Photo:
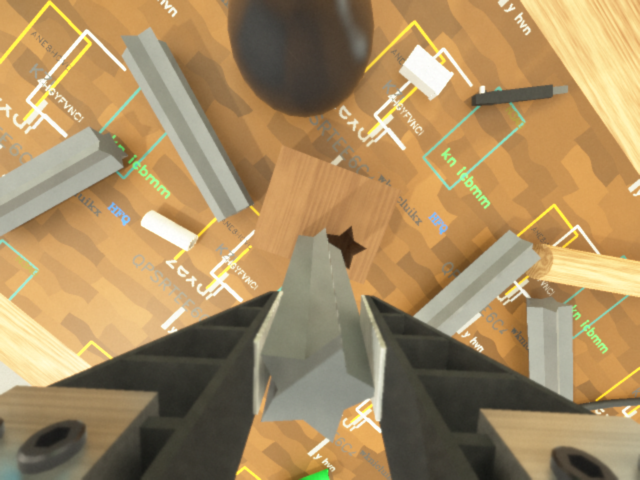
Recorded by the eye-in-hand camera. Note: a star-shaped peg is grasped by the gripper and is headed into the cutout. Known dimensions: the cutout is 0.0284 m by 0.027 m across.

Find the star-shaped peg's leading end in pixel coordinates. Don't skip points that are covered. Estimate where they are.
[317, 249]
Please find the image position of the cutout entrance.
[343, 247]
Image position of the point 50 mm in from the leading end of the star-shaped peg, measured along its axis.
[316, 279]
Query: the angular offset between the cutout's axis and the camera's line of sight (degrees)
13 degrees
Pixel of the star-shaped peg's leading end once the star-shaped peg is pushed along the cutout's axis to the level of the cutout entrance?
[317, 248]
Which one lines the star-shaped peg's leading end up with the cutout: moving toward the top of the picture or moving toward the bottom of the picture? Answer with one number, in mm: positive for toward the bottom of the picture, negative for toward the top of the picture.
-0.2
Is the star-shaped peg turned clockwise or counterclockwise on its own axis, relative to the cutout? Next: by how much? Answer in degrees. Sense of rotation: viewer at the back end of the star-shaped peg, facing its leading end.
Clockwise, 1 degree
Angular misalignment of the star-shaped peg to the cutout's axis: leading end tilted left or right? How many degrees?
Right, 1 degree
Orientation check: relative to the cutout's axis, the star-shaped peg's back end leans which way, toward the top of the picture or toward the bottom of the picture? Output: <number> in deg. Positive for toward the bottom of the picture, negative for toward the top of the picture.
3
